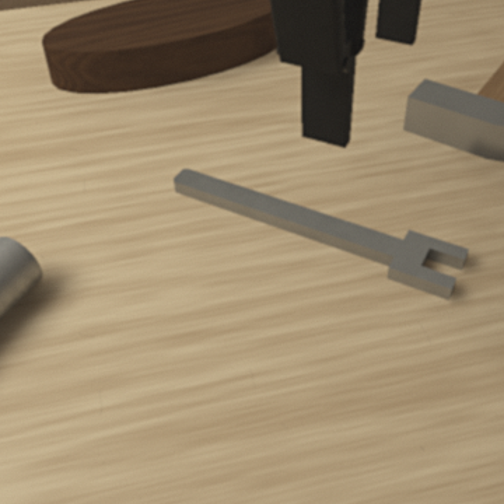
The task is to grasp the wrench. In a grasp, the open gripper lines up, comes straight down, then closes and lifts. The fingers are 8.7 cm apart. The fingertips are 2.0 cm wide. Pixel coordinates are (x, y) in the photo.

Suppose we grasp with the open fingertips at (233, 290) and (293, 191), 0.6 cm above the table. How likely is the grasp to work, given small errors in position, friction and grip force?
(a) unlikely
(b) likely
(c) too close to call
c
